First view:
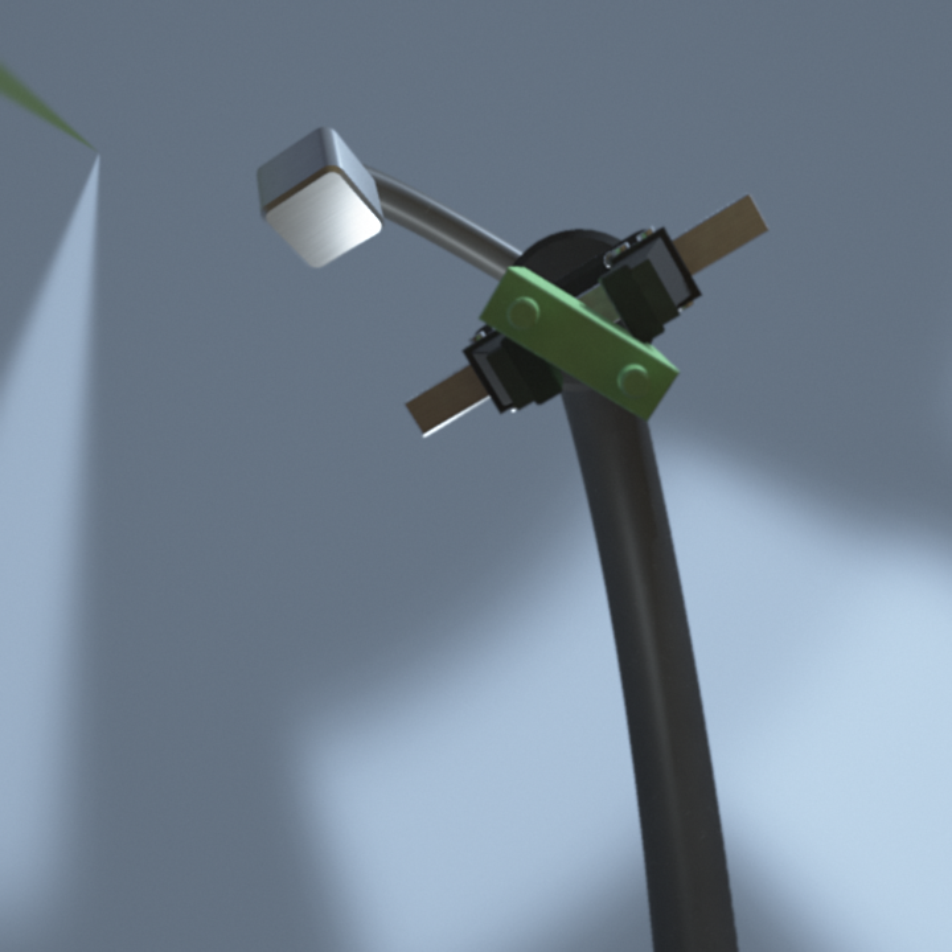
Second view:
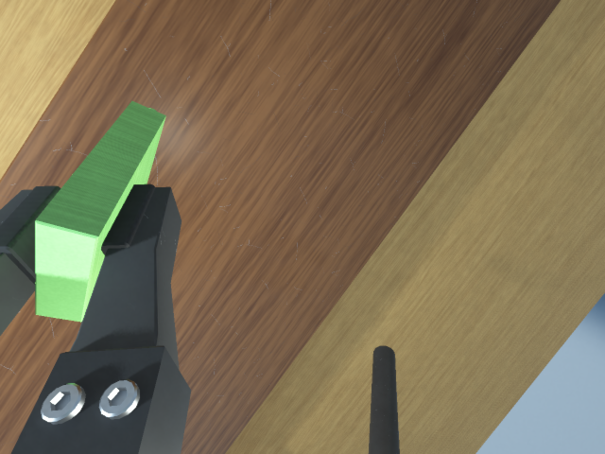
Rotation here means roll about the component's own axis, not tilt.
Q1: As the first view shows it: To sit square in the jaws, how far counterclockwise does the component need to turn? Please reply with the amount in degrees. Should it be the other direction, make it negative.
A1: -28
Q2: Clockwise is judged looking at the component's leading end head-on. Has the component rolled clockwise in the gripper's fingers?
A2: no
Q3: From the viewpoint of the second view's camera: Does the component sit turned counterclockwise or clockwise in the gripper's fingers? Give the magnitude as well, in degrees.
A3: 28 degrees clockwise
